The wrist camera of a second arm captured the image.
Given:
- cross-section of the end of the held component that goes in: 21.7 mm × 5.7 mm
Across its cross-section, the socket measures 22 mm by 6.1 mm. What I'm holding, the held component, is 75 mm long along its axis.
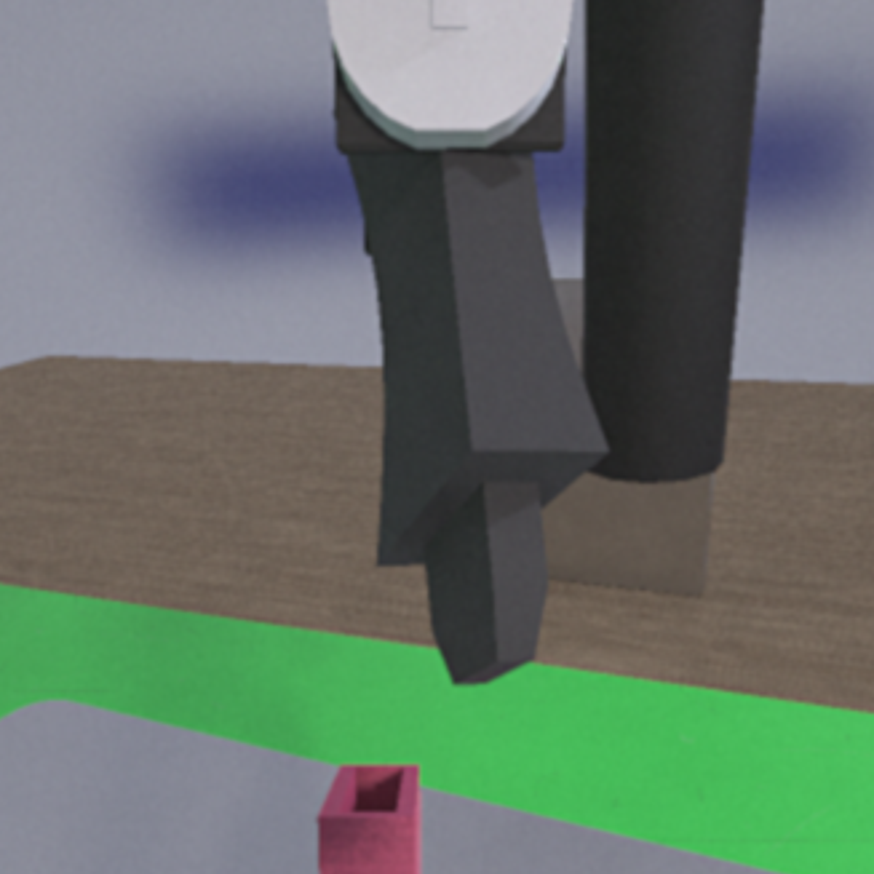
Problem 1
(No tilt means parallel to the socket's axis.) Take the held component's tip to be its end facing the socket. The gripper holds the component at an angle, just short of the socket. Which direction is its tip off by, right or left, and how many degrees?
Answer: Right, 5 degrees
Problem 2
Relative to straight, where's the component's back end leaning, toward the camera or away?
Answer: It's leaning away from the camera.
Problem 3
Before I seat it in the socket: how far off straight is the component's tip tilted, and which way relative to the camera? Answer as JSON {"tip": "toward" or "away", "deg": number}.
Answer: {"tip": "toward", "deg": 16}
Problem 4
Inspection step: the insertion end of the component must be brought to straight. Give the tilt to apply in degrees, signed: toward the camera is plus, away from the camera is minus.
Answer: -16°
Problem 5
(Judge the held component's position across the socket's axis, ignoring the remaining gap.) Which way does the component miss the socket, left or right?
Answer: right
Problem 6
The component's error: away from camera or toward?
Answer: Toward the camera.
